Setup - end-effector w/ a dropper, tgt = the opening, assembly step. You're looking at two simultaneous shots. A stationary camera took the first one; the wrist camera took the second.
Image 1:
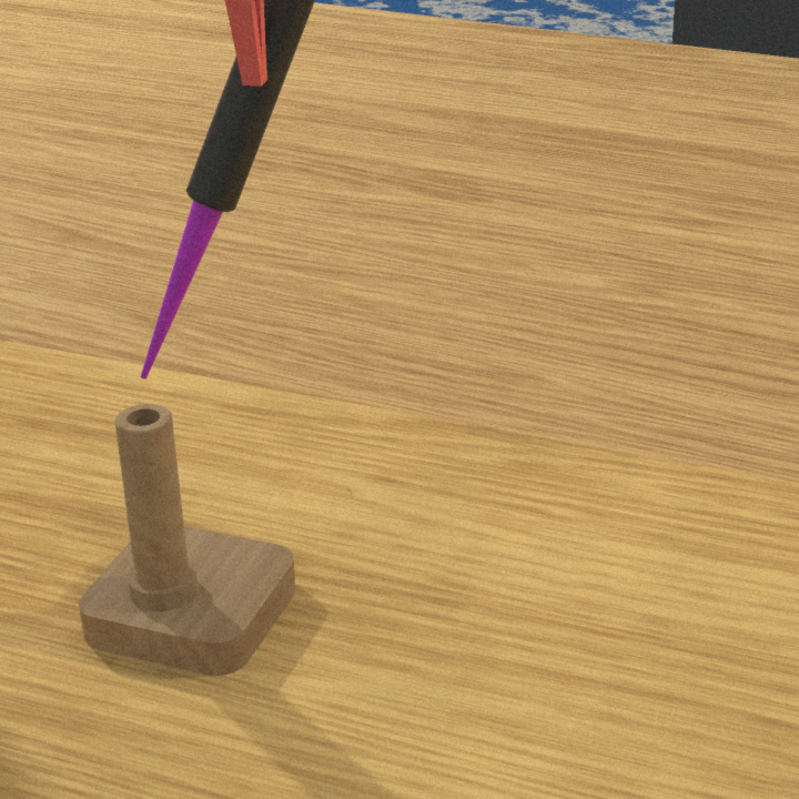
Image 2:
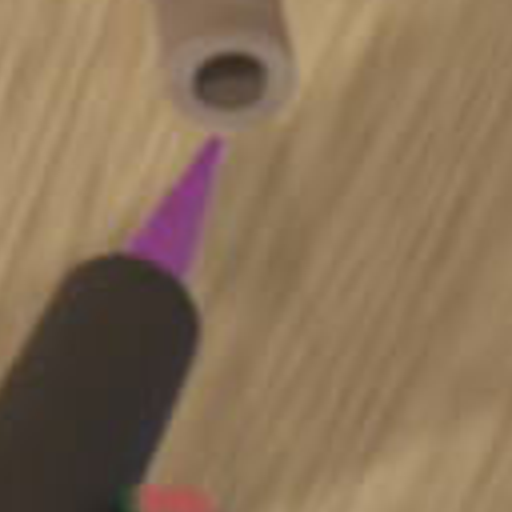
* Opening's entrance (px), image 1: (143, 417)
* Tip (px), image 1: (143, 377)
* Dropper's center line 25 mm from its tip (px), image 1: (176, 289)
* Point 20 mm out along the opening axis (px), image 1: (135, 349)
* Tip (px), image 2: (216, 140)
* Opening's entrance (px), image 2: (230, 81)
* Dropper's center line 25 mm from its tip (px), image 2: (175, 222)
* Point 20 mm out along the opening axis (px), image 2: (253, 205)
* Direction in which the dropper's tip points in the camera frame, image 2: [0.32, -0.24, 0.92]
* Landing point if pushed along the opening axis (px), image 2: (205, 80)
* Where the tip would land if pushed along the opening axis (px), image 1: (147, 412)
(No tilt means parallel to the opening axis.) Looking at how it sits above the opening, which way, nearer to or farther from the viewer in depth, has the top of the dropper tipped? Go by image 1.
Away from the viewer
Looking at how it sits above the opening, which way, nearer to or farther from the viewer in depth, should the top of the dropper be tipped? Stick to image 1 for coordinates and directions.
Toward the viewer
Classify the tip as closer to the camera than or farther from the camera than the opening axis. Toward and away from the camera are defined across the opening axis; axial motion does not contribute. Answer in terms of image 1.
Farther
